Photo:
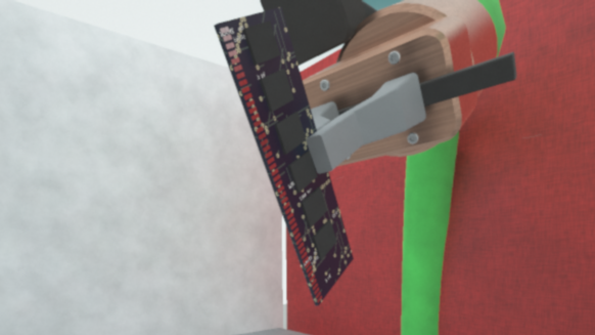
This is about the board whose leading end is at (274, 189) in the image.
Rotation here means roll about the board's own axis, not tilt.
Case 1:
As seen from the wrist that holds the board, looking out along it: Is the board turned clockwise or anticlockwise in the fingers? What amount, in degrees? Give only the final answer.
anticlockwise, 3°
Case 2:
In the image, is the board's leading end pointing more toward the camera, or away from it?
toward
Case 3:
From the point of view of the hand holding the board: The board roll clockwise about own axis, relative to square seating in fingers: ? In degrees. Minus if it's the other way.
-3
